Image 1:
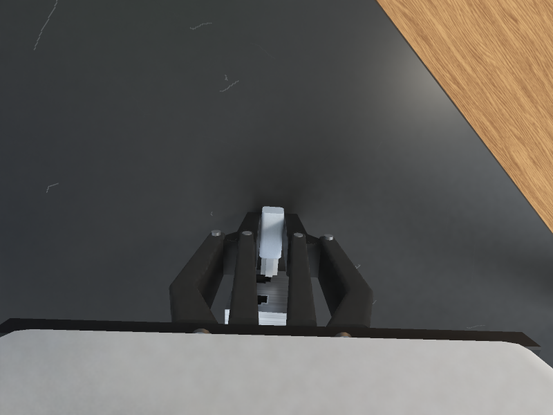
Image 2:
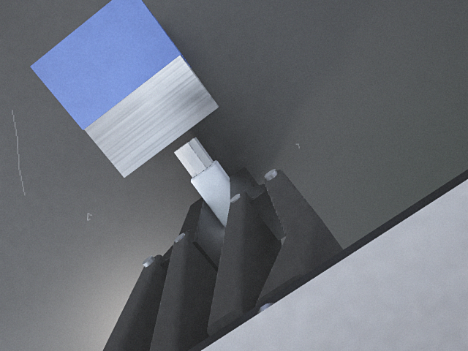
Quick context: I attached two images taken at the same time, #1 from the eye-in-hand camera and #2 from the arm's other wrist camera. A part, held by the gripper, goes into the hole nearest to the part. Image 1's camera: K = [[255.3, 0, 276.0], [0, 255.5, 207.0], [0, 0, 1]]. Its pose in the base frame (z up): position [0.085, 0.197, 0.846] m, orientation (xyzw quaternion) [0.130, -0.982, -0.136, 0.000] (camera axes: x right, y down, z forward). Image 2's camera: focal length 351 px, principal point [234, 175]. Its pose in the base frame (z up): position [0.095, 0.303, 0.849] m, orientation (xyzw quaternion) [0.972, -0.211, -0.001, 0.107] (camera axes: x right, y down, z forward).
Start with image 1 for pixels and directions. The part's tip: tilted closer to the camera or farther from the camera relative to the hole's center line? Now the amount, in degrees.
3° farther

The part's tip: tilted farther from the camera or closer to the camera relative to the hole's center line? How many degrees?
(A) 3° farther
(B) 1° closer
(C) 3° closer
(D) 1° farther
A

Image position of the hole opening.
[261, 277]

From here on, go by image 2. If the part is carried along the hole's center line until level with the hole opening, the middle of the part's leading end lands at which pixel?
[178, 135]

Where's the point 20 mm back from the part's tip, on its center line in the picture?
[209, 178]

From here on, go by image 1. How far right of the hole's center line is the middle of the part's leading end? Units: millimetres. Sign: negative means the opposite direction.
5.5

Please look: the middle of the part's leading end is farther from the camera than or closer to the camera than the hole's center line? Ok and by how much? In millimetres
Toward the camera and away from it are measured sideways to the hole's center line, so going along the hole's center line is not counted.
0.8 mm closer

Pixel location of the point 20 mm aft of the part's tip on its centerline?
[270, 247]

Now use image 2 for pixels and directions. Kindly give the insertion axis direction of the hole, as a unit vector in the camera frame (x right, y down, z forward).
[-0.59, -0.78, -0.19]

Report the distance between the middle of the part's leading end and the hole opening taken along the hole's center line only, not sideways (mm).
5.0

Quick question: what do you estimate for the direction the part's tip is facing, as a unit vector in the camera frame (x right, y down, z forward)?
[-0.58, -0.80, -0.15]

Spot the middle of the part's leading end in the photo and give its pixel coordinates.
[184, 144]

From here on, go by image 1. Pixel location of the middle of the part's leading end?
[268, 272]

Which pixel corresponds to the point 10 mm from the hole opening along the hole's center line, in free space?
[261, 265]

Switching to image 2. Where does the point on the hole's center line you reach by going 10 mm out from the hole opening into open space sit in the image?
[200, 145]

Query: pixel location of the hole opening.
[187, 128]

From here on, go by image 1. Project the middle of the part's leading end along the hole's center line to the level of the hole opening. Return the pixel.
[268, 278]

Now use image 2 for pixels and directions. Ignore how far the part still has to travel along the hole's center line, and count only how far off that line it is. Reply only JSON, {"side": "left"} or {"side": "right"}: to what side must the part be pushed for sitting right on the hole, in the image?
{"side": "right"}

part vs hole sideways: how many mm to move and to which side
5.5 mm, right
